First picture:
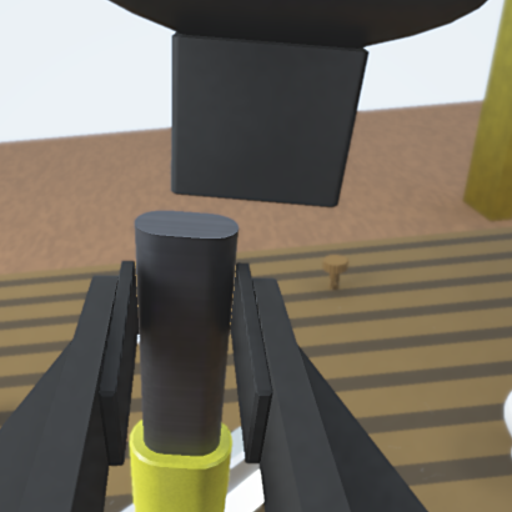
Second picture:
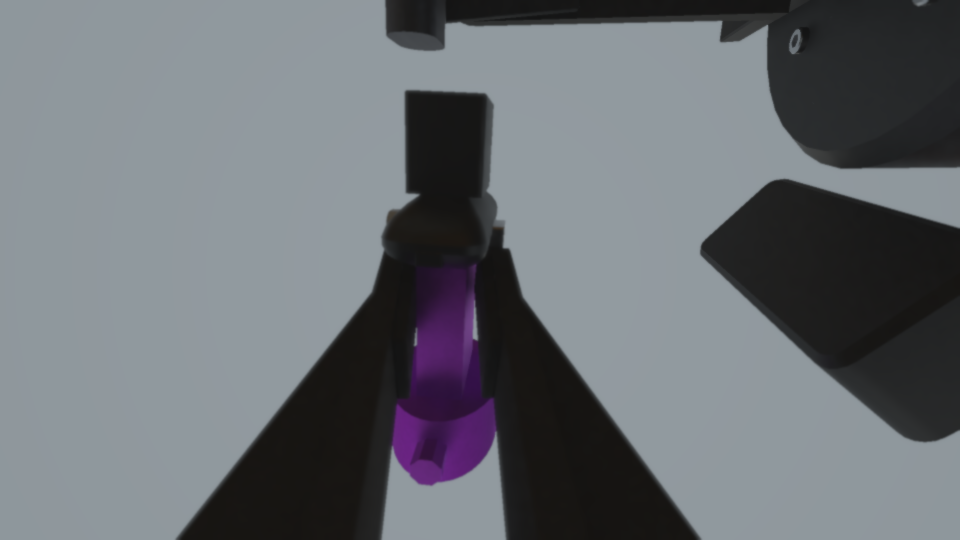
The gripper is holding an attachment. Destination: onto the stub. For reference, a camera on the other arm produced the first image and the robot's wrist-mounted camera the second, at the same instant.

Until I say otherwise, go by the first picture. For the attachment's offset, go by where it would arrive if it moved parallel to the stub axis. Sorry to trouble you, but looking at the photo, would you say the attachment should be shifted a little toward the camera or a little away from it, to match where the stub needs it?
away

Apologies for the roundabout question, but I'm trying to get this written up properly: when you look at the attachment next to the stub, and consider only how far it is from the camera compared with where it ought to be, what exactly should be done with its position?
Move it farther from the camera

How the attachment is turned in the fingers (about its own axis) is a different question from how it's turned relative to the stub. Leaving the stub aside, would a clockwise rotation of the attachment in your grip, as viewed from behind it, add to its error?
No

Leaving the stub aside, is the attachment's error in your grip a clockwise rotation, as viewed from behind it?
No

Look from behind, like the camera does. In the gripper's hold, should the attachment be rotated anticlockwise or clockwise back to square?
It should be rotated clockwise by 10 degrees.

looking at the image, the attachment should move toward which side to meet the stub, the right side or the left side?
the left side

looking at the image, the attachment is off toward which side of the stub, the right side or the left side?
the right side

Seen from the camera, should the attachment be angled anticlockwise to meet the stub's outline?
Yes
